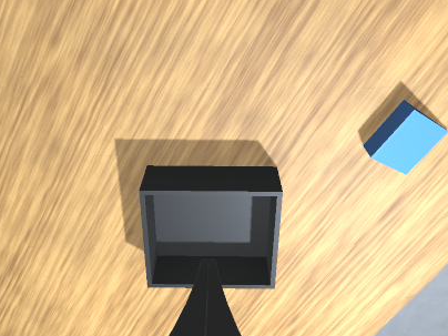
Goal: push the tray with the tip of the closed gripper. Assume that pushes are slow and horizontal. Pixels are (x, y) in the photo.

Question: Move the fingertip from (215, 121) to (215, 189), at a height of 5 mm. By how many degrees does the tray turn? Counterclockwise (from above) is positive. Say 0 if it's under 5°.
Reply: 0
